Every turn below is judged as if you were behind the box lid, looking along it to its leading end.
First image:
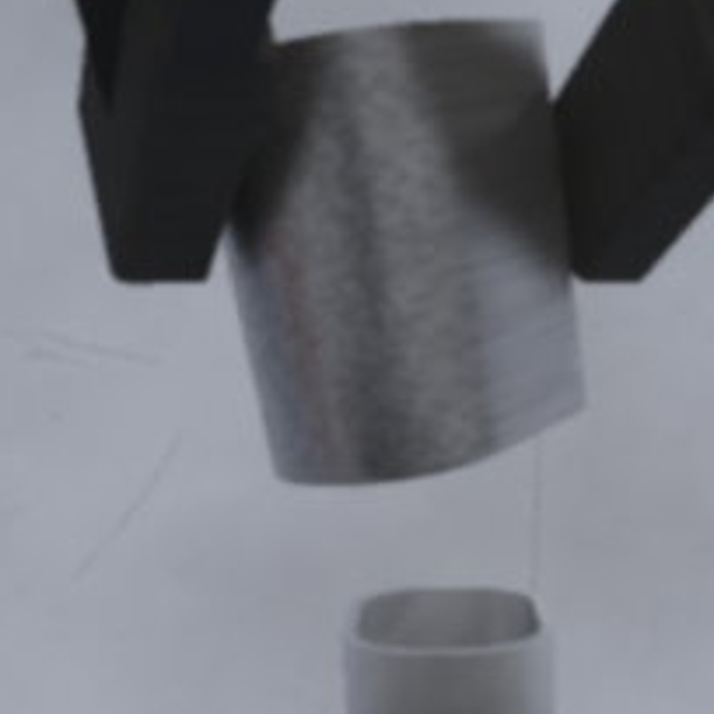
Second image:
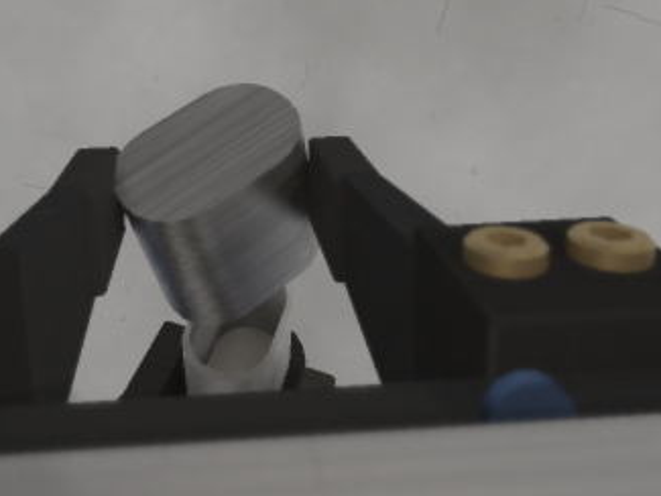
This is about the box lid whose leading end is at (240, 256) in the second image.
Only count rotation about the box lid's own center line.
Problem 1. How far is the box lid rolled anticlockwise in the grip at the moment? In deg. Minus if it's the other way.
32
